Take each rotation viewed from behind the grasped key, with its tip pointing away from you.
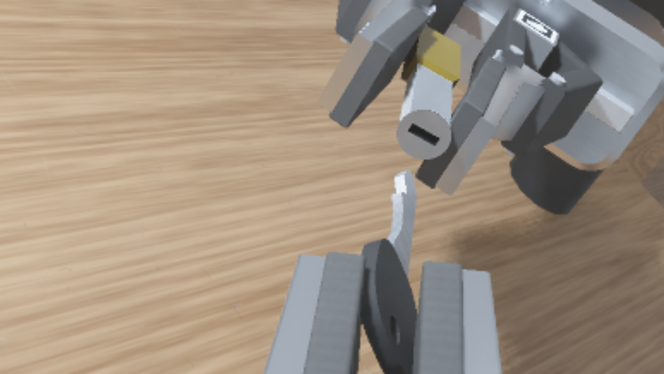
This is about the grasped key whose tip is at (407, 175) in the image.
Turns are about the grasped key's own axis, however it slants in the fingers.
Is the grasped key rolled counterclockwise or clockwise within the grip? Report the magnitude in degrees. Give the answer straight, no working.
counterclockwise, 25°
